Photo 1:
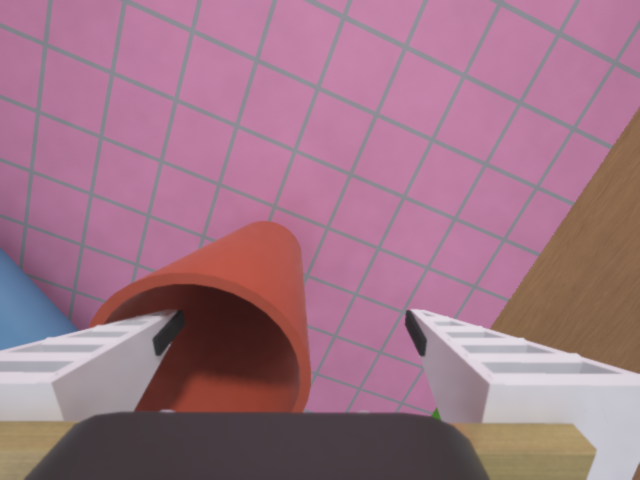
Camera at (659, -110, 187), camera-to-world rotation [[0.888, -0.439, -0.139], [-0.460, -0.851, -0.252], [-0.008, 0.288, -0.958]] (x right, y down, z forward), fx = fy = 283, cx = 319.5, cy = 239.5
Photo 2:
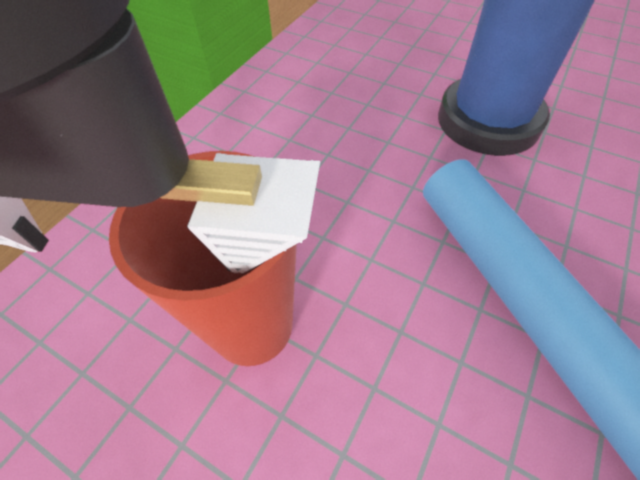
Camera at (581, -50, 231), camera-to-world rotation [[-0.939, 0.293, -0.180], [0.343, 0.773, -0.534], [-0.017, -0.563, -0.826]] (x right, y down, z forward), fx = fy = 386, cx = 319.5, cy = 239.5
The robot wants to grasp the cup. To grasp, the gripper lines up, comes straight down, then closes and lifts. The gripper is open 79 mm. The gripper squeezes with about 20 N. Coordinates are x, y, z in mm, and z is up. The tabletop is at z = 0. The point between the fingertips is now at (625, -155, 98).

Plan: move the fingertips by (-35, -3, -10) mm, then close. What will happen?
It's held firmly, and lifts cleanly.

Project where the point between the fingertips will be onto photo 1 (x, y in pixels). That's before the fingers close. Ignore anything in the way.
(226, 342)

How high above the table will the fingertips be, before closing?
88 mm
